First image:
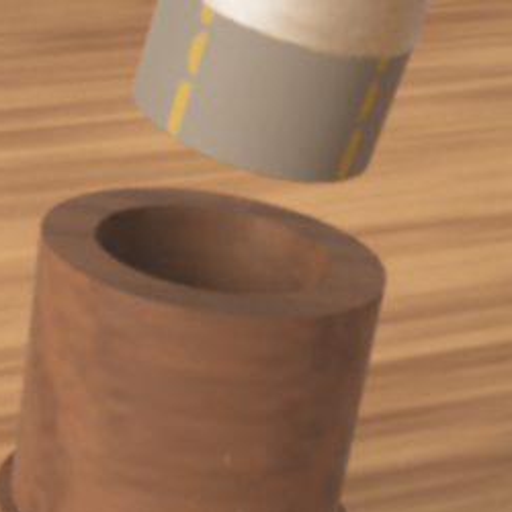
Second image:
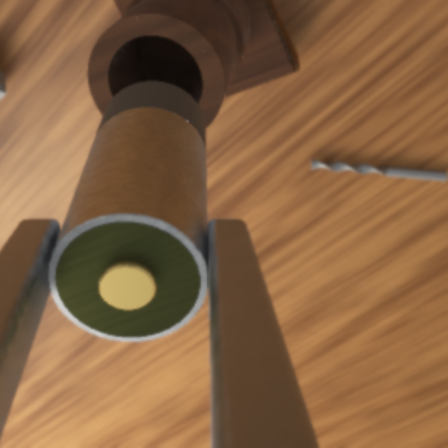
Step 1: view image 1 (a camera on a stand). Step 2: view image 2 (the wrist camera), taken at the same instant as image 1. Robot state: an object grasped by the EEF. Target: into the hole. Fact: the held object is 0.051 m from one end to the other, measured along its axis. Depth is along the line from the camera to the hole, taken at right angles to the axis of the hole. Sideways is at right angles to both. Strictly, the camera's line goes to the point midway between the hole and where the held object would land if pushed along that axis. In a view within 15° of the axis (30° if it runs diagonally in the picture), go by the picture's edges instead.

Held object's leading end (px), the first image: (251, 125)
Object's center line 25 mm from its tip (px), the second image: (143, 188)
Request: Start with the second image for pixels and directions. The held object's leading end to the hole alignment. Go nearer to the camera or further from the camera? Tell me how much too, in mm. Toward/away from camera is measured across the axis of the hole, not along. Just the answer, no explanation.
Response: 2.9 mm nearer
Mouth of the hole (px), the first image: (214, 247)
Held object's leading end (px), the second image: (153, 128)
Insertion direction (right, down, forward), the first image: [-0.14, 0.87, 0.46]
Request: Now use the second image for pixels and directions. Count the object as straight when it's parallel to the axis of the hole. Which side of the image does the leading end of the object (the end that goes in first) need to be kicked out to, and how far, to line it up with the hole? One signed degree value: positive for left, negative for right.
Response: -10°
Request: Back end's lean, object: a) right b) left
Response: a
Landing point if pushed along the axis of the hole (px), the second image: (168, 101)
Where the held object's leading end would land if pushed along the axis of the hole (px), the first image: (227, 270)
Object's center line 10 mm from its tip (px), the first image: (280, 35)
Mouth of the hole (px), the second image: (154, 81)
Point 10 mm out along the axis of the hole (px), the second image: (145, 96)
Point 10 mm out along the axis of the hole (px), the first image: (228, 161)
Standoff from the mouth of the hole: 16.3 mm
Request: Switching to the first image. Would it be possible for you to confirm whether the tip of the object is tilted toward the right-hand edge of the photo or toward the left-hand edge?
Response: It is tilted toward the left-hand edge.
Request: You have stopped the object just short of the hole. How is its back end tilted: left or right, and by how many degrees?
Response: Right, 8°
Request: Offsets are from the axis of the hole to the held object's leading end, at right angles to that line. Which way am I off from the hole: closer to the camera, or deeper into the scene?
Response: Closer to the camera.
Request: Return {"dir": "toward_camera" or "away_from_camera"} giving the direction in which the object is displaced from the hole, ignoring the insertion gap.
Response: {"dir": "toward_camera"}
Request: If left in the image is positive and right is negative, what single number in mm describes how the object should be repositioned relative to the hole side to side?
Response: +1.8 mm
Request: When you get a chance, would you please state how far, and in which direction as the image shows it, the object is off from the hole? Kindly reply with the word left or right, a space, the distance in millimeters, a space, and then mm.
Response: right 1.8 mm
